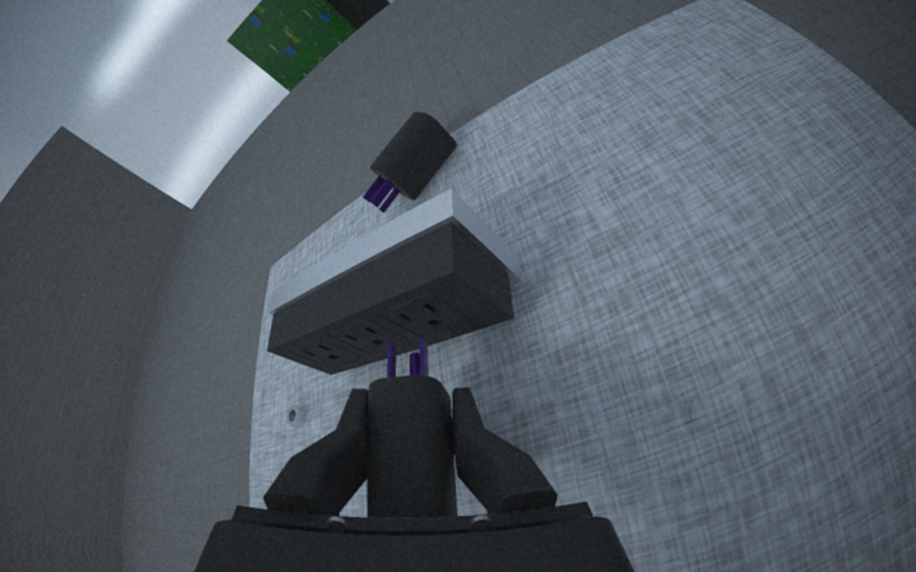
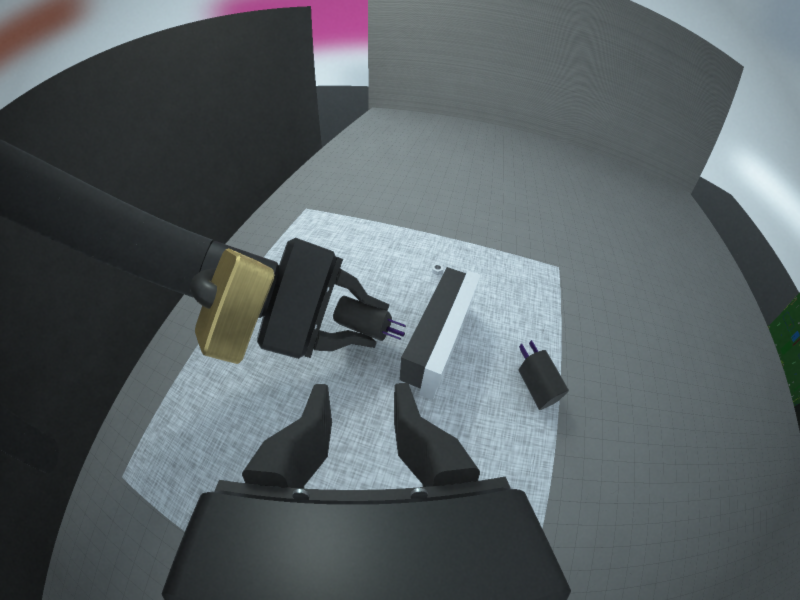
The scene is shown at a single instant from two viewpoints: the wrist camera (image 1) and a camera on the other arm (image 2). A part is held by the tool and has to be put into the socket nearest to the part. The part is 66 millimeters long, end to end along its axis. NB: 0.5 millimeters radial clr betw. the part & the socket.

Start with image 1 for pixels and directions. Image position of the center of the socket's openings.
[426, 317]
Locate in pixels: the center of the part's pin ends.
[411, 348]
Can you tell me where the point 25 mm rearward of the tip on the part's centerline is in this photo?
[411, 408]
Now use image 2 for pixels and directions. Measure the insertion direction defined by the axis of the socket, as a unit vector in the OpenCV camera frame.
[0.91, 0.33, -0.24]
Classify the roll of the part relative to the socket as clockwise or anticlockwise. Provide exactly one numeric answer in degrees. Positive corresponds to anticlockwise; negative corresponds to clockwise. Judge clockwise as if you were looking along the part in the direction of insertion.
-24
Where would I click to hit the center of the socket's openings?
[412, 344]
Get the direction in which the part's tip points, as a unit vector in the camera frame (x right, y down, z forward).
[0.92, 0.33, -0.20]
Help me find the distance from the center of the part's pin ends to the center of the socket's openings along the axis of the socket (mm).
11.8
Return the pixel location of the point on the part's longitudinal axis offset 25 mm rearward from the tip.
[379, 324]
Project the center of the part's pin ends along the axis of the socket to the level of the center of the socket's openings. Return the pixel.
[415, 338]
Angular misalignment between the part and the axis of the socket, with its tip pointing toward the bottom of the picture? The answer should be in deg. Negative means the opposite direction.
-1
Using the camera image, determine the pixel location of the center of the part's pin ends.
[403, 333]
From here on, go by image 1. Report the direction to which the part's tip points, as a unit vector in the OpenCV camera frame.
[-0.06, -0.83, 0.56]
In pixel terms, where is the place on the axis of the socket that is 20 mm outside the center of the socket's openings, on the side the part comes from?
[426, 364]
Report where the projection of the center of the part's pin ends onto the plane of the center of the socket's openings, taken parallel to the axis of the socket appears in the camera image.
[411, 321]
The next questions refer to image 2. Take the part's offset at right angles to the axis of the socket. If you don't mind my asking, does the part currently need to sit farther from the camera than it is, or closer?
closer
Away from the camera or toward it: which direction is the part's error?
Away from the camera.
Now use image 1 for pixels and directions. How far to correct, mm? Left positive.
-5.9 mm
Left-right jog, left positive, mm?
-5.9 mm
